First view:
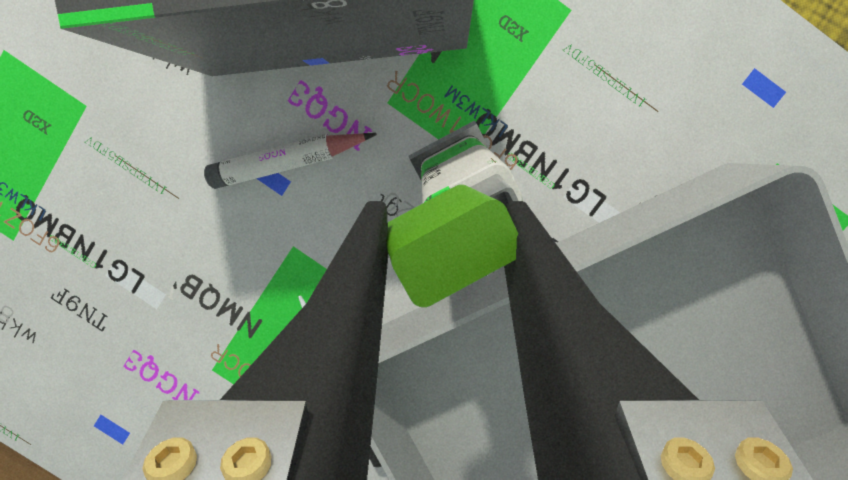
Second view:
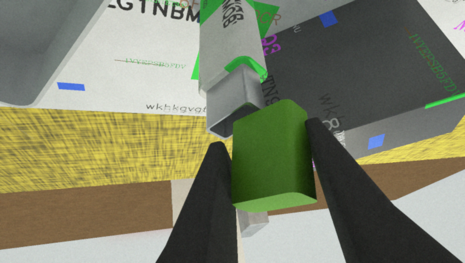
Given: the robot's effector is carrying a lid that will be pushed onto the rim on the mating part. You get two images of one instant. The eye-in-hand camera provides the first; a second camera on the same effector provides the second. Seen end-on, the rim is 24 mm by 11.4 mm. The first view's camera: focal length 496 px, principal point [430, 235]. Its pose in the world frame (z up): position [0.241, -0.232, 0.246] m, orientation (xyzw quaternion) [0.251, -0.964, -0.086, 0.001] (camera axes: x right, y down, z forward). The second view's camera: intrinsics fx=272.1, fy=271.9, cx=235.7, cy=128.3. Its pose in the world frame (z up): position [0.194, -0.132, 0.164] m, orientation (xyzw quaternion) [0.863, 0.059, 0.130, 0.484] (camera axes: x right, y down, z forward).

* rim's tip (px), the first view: [481, 222]
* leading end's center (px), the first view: [434, 226]
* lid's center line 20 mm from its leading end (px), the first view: [447, 242]
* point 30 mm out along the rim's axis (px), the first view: [497, 258]
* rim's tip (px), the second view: [235, 122]
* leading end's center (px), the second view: [268, 118]
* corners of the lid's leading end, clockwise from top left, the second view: [229, 123], [287, 96], [310, 114], [253, 136]
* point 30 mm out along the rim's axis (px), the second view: [241, 194]
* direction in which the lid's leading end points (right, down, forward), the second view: [0.03, -0.87, 0.49]
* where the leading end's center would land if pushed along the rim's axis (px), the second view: [267, 114]
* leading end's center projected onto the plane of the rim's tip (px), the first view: [434, 224]
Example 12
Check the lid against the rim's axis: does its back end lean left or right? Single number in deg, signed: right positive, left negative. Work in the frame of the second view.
-6
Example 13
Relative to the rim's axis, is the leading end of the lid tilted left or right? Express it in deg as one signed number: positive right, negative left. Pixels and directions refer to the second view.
6
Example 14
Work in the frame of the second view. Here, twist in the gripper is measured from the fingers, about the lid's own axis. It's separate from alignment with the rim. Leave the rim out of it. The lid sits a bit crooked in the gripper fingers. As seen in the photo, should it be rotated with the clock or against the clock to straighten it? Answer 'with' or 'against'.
with
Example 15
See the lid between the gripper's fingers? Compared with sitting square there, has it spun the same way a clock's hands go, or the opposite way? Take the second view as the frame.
It has spun the opposite way to a clock's hands, by 27°.
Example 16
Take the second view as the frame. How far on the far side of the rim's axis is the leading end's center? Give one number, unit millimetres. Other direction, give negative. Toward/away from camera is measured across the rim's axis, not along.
-2.5
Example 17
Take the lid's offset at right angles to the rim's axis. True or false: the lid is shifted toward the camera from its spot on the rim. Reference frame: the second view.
True
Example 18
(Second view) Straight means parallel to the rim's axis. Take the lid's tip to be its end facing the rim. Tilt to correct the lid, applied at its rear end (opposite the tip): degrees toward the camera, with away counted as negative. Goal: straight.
6°
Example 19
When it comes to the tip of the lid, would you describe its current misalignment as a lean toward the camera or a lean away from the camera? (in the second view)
Toward
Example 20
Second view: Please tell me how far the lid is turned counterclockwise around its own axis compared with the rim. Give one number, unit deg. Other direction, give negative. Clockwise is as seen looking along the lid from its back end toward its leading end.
-1
